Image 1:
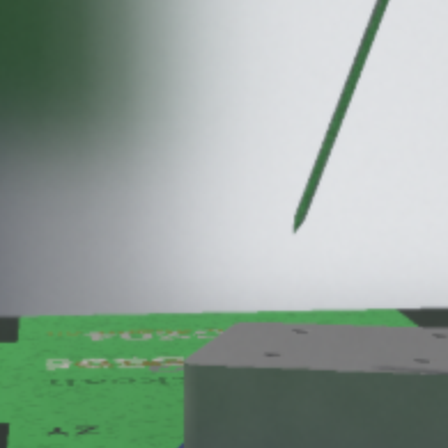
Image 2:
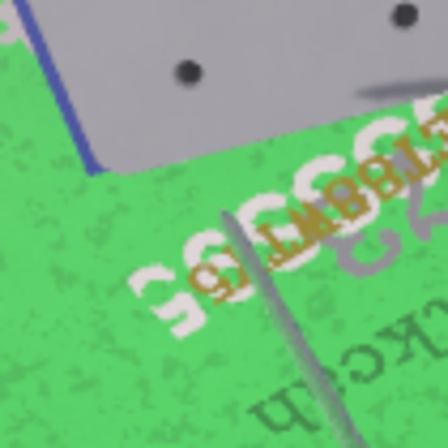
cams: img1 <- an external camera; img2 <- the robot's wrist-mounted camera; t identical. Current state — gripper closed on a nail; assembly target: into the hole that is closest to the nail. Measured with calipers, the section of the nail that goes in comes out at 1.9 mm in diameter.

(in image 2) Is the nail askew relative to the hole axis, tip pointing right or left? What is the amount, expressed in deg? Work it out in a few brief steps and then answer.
Tip at (221, 210)
30 mm back along its center line: (317, 380)
If it were straight, that would be at (182, 398)
The difference has a component of 127.2 px right
At about 11.91 px/mm, that's 127.2 / 11.91 = 10.7 mm
Its tail end leans asin(10.7 / 30) = 21° that way, so its tip points left
So: left, 21°

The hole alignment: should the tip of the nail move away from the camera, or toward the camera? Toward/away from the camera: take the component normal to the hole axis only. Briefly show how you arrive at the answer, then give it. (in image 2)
Image 2: tip at (221, 210), hole at (189, 74)
Image 1: tip at (293, 234), hole at (274, 354)
Let g be the gap along the axis, d the offset away from image 2's camera, and s the offset to the right in image 2
s ≈ 6.5 mm
In image 2 it looks 12.0 mm out along the axis: 0.47 g + 0.88 d - 0.03 s = 12.0
In image 1 it looks 19.0 mm out along the axis: 0.98 g - 0.13 d - 0.12 s = 19.0
Solving: g = 20.6 mm, d = 2.9 mm
So: toward

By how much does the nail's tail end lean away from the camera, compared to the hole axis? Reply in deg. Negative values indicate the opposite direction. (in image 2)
-6

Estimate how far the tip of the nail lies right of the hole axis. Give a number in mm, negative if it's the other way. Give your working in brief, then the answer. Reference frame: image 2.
Tip at (221, 210), hole at (189, 74)
Gap along the axis ≈ 20.6 mm
Pushed straight in, it lands at (242, 112)
Its miss has a component of 60.3 px right
Scale that way ≈ 9.26 px/mm
Offset = 60.3 / 9.26 = 6.5 mm
So: +6.5
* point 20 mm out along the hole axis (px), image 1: (275, 233)
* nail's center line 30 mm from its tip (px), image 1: (362, 52)
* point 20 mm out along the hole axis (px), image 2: (163, 167)
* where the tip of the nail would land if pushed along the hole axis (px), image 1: (292, 362)

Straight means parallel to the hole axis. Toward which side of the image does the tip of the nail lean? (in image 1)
Left

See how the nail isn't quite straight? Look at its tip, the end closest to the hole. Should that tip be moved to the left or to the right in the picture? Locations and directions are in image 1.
Right

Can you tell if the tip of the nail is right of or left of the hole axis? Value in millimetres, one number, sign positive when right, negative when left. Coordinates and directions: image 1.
+2.8

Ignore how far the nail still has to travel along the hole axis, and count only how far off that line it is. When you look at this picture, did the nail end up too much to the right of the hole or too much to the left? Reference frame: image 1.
right
